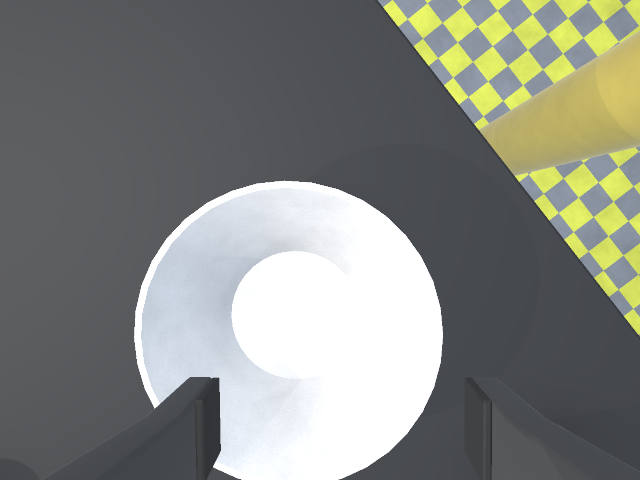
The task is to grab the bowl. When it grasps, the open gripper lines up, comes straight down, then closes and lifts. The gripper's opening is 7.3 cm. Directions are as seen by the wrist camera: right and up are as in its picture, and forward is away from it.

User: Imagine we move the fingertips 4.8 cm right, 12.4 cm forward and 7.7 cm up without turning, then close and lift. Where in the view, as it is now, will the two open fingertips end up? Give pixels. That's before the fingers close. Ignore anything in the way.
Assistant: (353, 196) and (486, 194)

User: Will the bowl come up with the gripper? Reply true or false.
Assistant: false

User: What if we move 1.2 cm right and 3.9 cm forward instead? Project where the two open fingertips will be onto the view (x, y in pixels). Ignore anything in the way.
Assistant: (272, 378) and (465, 378)

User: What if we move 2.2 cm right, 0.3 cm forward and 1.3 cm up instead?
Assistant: (292, 368) and (532, 368)

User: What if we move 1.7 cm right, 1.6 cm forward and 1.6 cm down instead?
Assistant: (281, 446) and (501, 447)

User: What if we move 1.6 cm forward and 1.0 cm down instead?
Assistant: (230, 426) and (449, 427)

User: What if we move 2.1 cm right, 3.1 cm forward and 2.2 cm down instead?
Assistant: (295, 443) and (497, 444)

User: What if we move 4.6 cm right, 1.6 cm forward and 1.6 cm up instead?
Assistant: (367, 348) and (589, 348)
